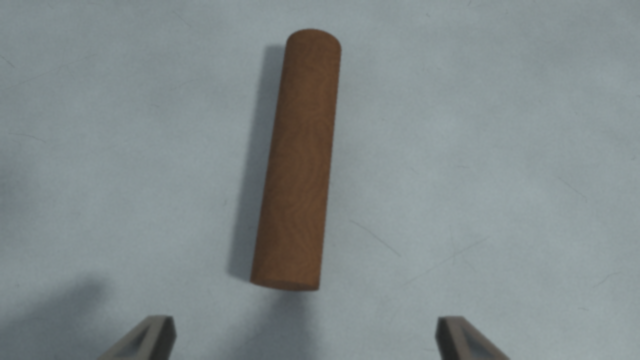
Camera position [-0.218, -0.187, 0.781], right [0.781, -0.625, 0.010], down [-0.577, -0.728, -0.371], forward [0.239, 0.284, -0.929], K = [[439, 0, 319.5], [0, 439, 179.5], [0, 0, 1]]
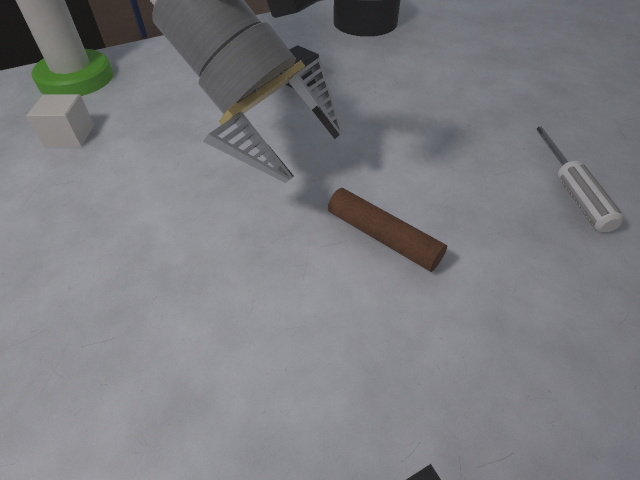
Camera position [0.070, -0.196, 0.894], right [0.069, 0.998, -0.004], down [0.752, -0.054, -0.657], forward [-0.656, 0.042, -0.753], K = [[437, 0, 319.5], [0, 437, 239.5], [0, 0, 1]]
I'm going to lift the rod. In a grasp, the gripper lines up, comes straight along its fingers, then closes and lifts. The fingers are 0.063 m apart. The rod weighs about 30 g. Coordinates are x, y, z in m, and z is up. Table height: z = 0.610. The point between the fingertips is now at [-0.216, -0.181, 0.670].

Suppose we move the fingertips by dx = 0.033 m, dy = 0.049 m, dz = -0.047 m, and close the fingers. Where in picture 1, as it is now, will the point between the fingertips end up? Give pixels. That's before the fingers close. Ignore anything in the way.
[298, 174]

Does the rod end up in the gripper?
Yes.

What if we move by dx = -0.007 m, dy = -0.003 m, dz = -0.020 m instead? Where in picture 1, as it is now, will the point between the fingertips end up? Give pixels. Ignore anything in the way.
[291, 355]

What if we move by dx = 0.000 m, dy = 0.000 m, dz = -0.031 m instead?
[307, 331]

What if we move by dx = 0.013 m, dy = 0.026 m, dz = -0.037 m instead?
[290, 245]
